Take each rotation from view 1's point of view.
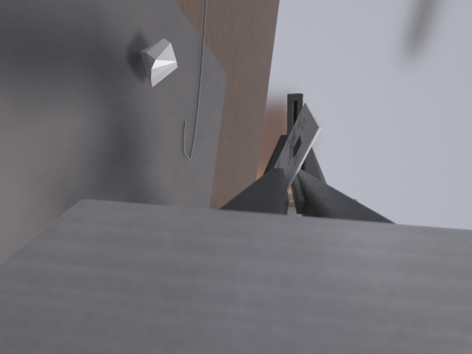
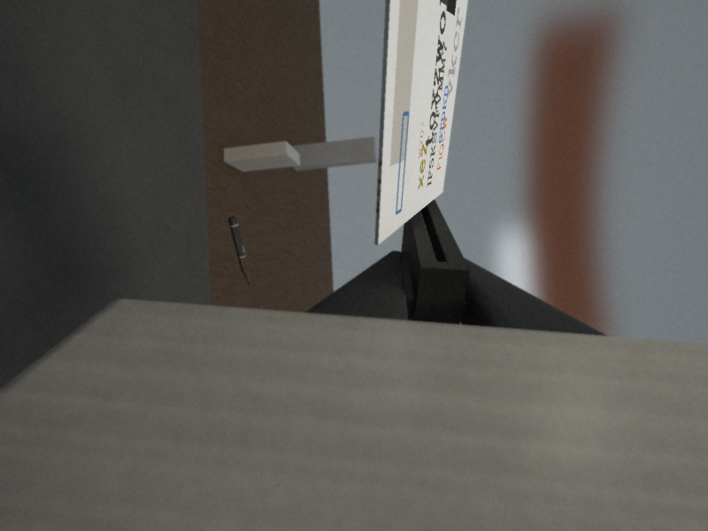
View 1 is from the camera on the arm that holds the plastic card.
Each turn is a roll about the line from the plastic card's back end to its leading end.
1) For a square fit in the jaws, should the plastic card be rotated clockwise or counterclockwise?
Counterclockwise
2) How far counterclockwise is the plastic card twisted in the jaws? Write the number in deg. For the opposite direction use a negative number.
-18
